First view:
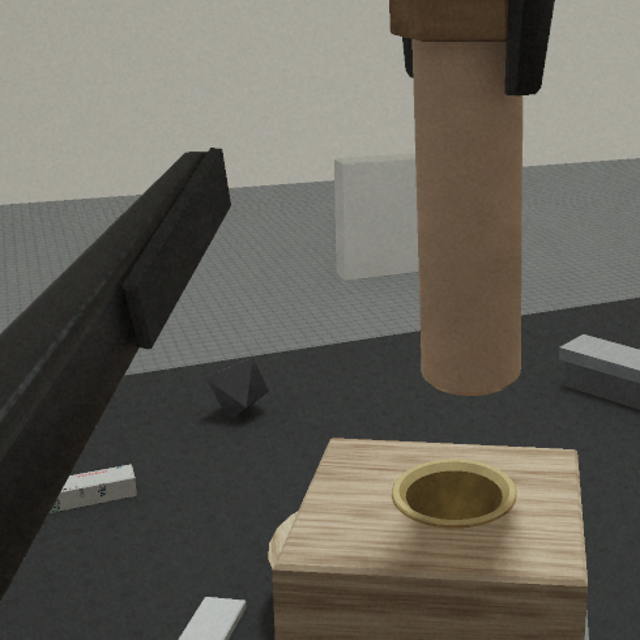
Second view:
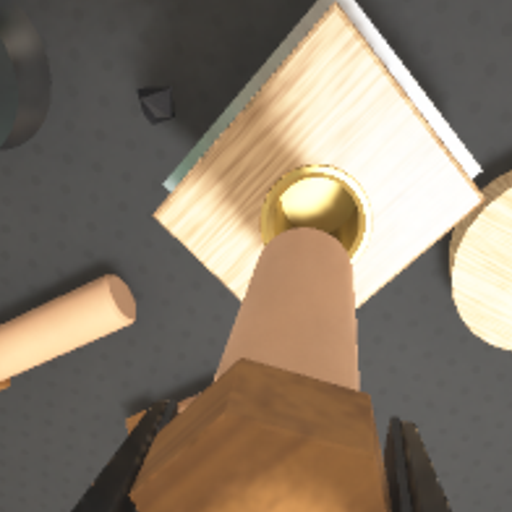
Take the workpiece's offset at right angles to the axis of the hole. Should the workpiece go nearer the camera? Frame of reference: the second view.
Yes
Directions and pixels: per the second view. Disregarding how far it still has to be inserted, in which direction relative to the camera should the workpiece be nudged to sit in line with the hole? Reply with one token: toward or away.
toward
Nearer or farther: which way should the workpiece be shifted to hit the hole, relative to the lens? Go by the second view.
Nearer
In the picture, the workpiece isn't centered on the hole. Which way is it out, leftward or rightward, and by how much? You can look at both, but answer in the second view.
Leftward, 1.7 mm
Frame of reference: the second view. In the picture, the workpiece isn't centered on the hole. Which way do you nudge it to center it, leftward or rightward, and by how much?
Rightward, 1.7 mm
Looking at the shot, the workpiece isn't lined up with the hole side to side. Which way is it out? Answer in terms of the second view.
Left
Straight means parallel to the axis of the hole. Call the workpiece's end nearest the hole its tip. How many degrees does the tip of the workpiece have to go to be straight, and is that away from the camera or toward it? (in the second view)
2°, toward the camera
